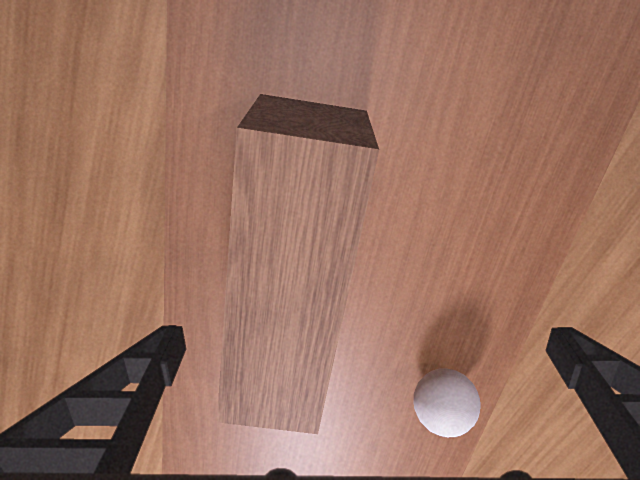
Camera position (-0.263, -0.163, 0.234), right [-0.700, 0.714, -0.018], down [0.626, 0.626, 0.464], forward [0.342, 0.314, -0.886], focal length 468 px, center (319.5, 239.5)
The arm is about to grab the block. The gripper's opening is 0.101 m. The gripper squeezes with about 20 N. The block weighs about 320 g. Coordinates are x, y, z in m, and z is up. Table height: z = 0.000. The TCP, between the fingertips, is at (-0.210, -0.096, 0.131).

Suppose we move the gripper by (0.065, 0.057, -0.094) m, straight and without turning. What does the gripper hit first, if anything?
The block
